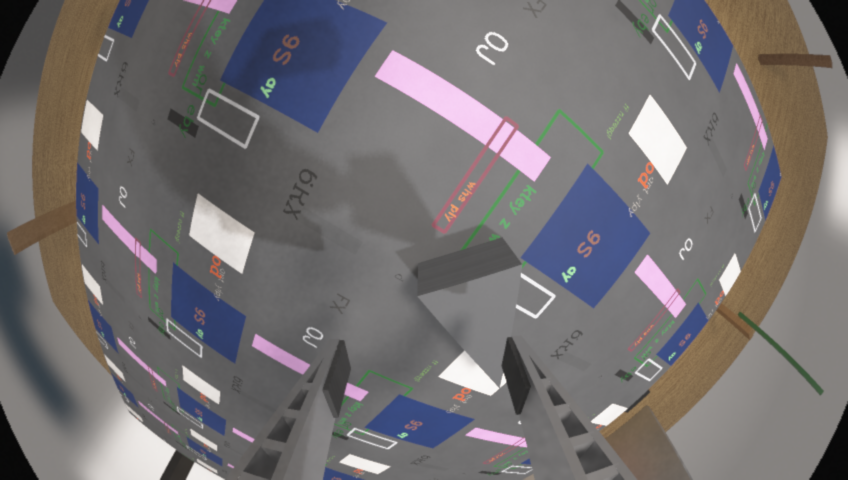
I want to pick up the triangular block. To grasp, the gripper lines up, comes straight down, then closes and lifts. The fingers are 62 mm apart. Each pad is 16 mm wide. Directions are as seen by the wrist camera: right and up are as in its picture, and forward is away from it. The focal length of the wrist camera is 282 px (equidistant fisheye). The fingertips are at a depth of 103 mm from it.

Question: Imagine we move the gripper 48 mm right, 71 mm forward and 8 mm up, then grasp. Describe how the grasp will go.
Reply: A finger hits the triangular block on the way in.

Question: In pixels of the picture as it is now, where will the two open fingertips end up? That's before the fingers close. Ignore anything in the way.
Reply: (452, 300) and (544, 295)
